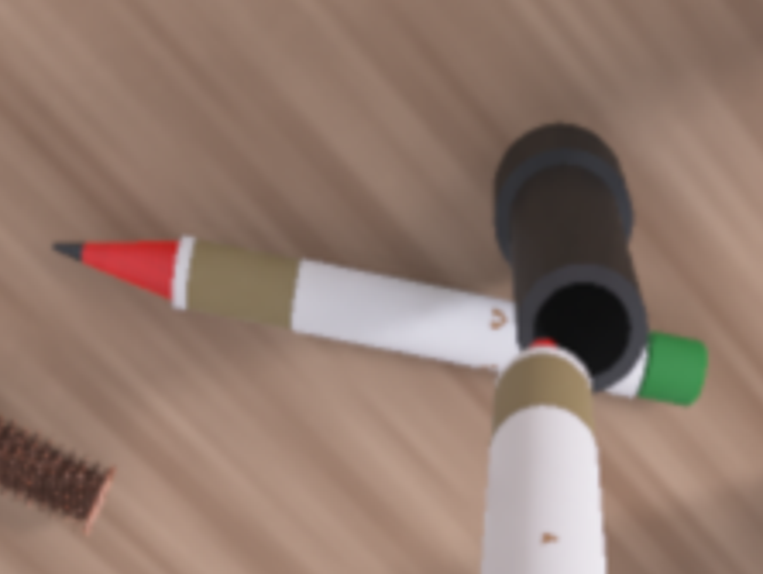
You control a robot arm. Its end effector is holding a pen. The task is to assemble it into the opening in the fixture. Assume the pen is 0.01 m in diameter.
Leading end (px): (542, 339)
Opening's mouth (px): (582, 331)
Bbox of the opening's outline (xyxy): [532, 281, 631, 379]
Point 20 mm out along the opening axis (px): (592, 394)
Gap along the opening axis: 3 mm
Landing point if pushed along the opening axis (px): (541, 331)
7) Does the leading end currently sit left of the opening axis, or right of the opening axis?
Left
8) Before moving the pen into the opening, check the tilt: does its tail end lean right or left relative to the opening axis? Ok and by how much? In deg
Left, 2°
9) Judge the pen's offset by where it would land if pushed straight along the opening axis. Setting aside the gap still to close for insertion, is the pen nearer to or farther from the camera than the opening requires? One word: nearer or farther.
nearer
